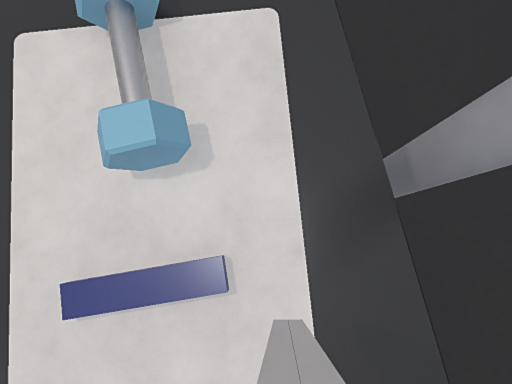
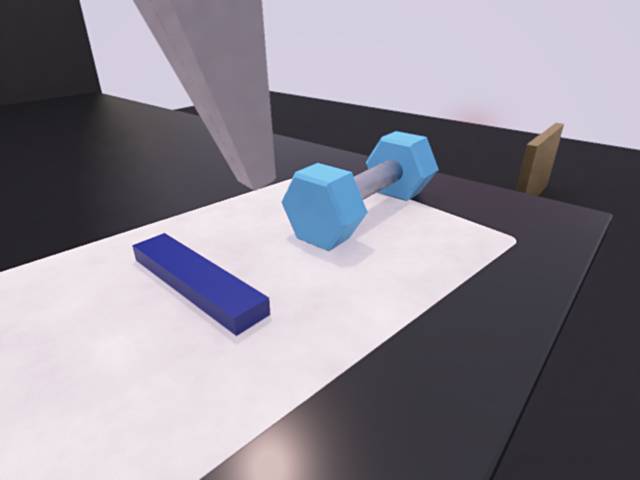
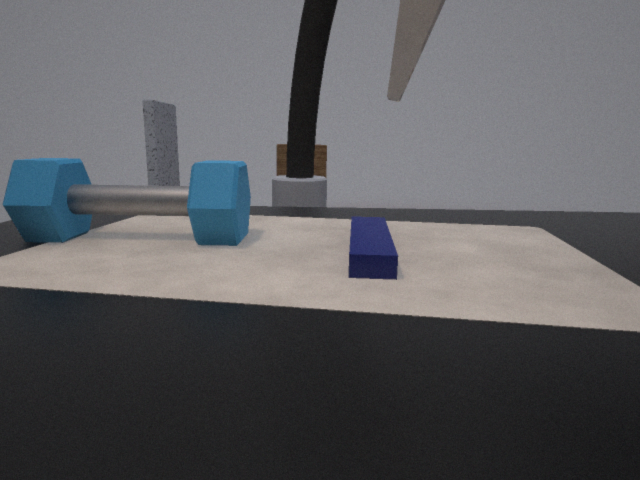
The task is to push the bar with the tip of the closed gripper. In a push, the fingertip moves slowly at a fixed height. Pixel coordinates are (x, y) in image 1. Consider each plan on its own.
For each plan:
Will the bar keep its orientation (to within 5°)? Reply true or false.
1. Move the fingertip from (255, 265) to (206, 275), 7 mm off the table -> true
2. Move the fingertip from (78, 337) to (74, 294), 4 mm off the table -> false
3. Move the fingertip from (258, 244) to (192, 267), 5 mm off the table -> true
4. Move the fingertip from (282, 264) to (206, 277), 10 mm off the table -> true
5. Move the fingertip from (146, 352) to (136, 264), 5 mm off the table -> false
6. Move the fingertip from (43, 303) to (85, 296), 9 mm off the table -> true
